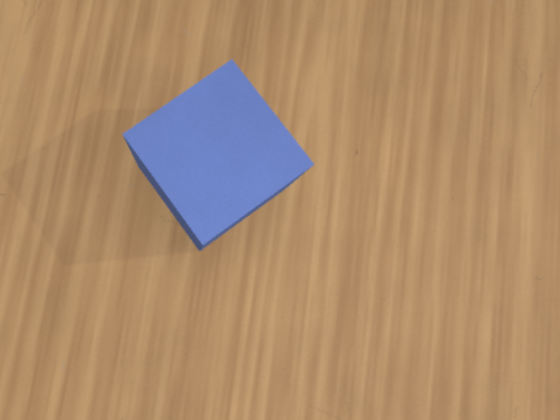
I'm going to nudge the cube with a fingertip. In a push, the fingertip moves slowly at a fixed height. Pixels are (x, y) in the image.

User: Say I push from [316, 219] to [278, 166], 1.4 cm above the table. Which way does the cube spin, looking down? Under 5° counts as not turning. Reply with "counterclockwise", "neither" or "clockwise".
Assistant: counterclockwise
